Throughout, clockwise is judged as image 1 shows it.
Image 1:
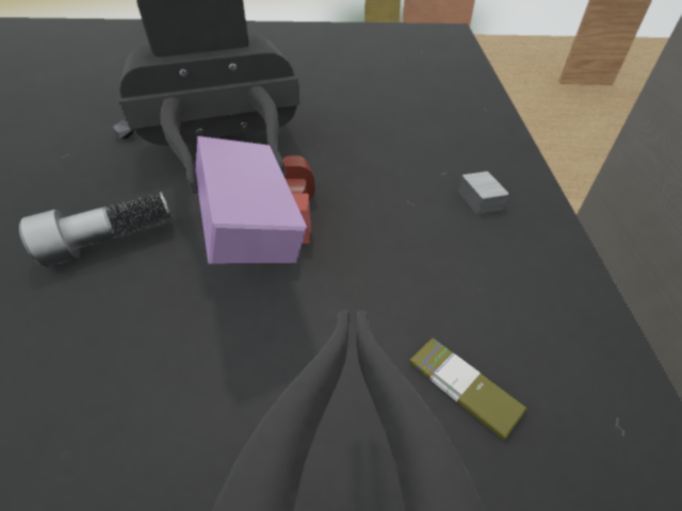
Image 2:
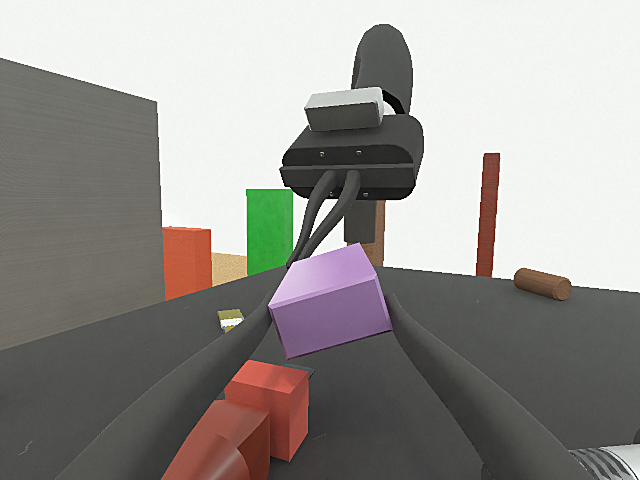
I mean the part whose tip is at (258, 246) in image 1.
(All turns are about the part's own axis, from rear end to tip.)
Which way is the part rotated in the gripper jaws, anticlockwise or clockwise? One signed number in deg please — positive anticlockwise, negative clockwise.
-17.9
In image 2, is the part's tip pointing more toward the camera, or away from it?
Away
